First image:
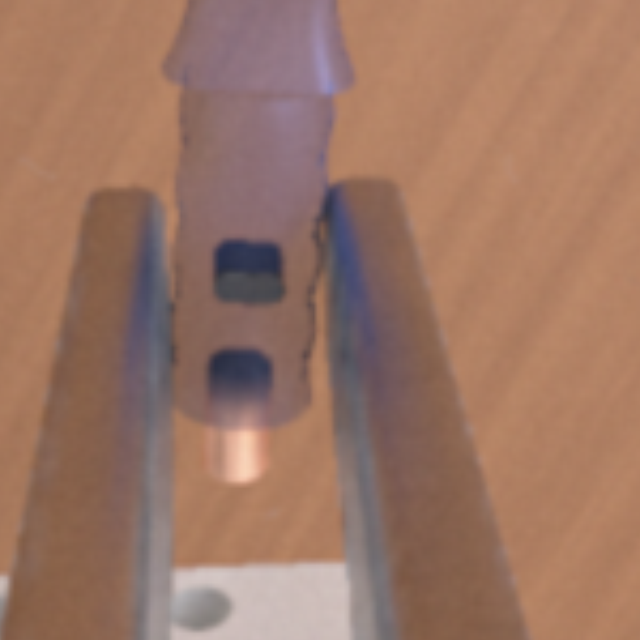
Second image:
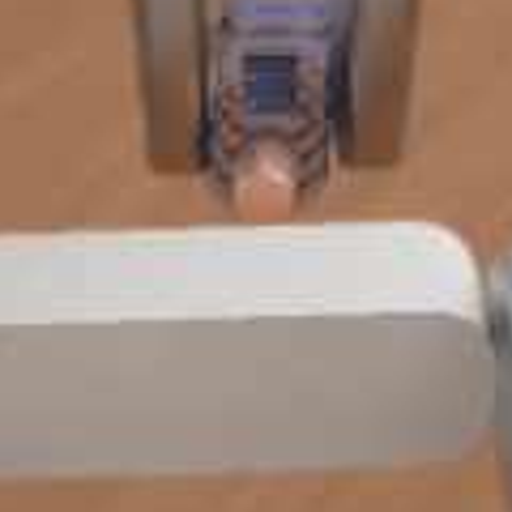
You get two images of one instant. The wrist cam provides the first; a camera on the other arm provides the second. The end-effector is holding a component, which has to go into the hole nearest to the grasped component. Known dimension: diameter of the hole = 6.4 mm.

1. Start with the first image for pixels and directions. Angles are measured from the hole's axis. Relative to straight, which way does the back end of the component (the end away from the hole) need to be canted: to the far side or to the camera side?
Camera side

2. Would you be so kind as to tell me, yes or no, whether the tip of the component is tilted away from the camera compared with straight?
No

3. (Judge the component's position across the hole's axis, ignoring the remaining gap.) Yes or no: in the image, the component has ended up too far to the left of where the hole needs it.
No

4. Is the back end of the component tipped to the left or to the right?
right

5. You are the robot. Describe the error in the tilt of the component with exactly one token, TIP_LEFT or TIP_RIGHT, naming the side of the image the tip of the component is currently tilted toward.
TIP_LEFT

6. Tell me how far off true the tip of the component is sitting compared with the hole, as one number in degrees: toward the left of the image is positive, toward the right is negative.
5.4°
